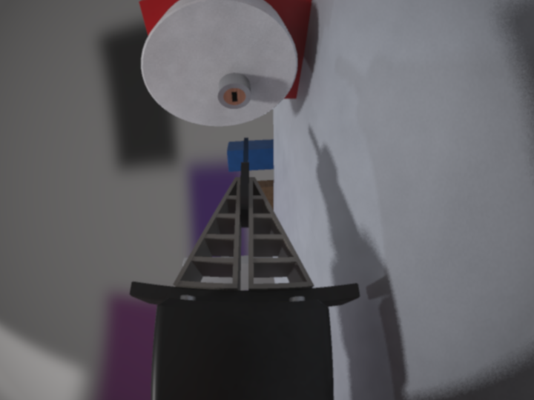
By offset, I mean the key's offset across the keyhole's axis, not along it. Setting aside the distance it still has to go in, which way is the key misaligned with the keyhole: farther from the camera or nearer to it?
Farther
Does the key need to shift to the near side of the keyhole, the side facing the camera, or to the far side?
near
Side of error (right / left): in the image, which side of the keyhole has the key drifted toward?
Right
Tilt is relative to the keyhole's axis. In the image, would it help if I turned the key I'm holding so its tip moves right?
No
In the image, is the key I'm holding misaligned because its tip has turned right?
Yes
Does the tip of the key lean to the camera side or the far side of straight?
It leans to the far side, by 9°.
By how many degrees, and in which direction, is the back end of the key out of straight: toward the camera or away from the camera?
9°, toward the camera
